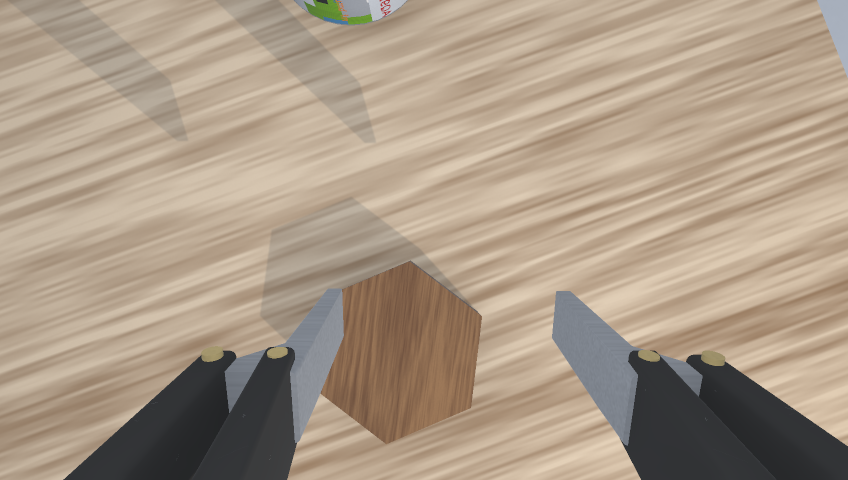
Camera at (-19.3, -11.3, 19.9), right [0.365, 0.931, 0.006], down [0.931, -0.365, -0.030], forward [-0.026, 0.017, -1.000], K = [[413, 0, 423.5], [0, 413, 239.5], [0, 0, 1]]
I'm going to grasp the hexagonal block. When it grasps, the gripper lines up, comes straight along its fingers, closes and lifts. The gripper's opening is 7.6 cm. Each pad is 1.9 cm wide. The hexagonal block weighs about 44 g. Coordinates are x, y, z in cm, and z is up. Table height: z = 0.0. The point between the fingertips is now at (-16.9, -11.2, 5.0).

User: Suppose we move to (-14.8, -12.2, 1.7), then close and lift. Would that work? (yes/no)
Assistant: no

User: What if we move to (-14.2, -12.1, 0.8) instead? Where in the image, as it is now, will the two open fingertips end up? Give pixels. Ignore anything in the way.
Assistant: (363, 362) and (528, 363)

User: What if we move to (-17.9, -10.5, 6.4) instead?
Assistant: (344, 282) and (576, 284)

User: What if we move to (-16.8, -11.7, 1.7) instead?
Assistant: (346, 309) and (520, 311)
